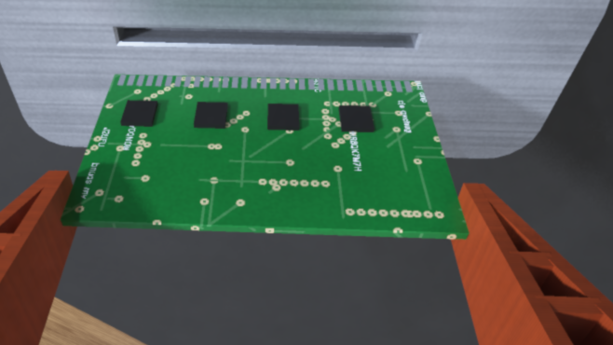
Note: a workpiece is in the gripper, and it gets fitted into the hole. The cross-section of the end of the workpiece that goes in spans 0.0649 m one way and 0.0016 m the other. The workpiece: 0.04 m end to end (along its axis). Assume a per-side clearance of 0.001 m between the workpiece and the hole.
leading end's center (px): (265, 80)
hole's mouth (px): (265, 39)
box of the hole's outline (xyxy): [115, 29, 419, 49]
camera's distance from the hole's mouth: 11.7 cm
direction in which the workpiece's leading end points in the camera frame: [0.04, -0.72, 0.70]
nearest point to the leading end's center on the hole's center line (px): (264, 67)
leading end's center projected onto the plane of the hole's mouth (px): (266, 51)
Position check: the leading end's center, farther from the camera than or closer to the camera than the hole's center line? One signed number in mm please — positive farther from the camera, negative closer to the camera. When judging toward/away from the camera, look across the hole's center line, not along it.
3.3
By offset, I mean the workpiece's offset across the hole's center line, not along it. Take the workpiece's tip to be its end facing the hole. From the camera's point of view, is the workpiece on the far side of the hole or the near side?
The far side
